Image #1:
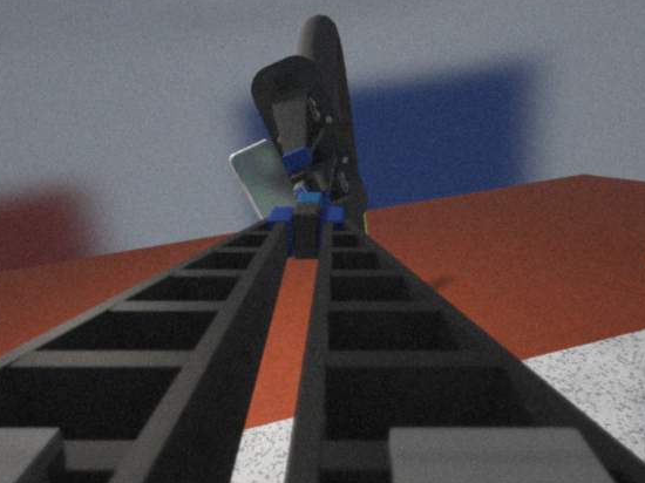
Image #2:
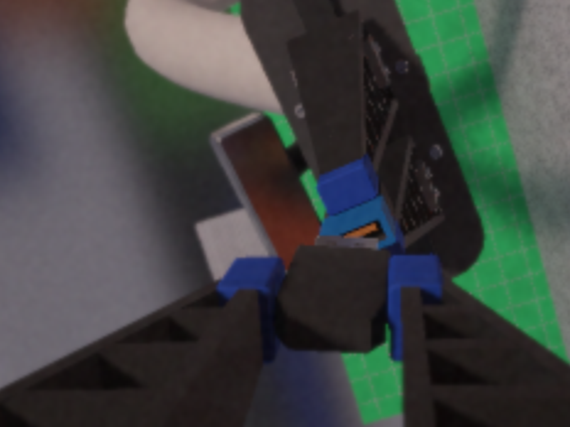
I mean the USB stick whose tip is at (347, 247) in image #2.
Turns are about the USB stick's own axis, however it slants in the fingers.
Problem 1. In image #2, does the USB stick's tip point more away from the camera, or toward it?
away
